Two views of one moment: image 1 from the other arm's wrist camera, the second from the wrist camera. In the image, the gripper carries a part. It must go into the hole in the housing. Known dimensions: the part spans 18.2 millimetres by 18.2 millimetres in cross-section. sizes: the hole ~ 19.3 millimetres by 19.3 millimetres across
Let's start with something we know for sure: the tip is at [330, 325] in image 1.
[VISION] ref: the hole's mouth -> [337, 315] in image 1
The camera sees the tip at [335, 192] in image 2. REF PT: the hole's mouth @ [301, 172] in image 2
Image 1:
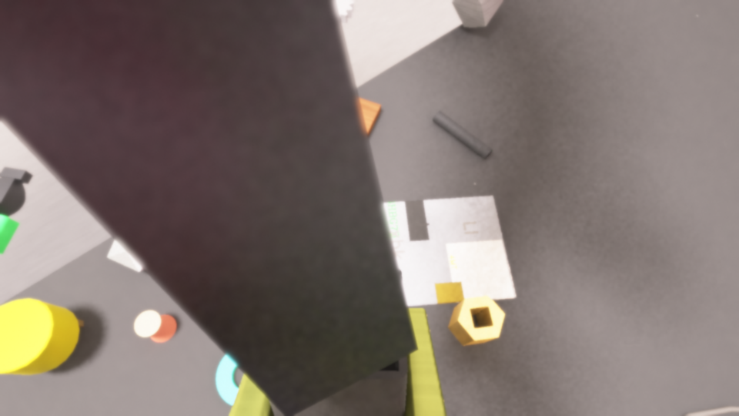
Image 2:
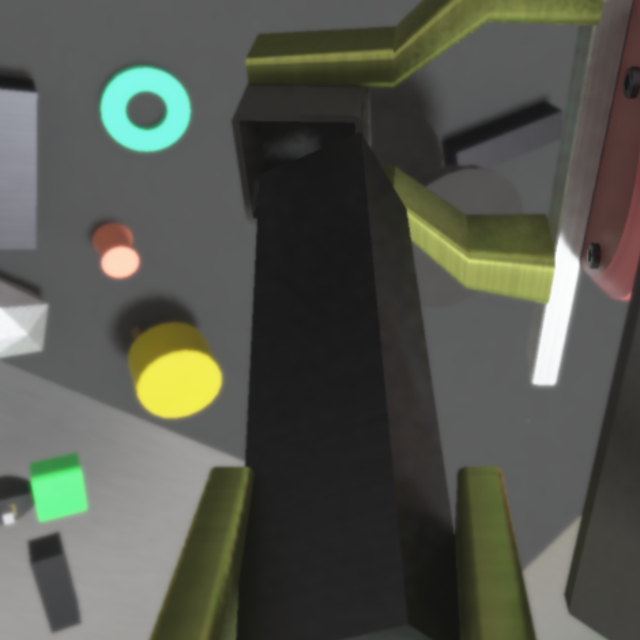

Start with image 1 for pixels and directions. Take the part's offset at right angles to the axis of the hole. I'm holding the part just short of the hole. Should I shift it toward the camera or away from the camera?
I should shift it away from the camera.

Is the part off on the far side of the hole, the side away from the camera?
No

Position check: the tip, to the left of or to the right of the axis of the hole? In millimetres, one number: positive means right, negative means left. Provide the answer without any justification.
-1

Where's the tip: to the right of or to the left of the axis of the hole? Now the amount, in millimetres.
1 mm left
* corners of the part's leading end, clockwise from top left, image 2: [259, 174], [360, 131], [406, 209], [313, 245]
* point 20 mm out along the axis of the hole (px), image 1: [327, 222]
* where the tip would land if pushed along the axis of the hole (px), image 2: [338, 173]

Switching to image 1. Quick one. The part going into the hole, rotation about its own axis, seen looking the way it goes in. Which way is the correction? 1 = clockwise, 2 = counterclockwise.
1
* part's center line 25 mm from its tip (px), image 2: [341, 306]
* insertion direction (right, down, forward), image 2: [0.01, -0.64, 0.77]

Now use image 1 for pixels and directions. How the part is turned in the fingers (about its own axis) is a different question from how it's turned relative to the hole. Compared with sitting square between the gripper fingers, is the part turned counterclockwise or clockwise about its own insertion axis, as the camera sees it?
Counterclockwise
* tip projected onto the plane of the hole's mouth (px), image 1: [333, 350]

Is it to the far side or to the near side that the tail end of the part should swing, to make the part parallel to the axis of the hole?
far side
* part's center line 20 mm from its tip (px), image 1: [282, 233]
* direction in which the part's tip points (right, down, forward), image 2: [-0.10, -0.76, 0.65]
